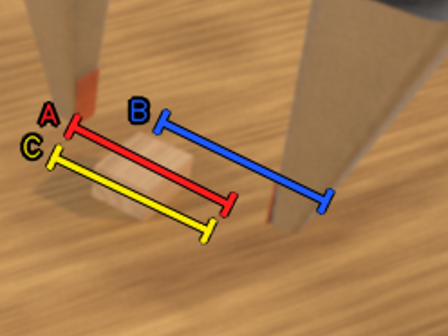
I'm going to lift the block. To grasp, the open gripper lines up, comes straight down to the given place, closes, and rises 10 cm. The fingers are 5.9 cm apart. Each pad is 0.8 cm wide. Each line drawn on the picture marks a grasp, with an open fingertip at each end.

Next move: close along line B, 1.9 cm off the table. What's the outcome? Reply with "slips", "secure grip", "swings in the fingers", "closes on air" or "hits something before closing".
closes on air
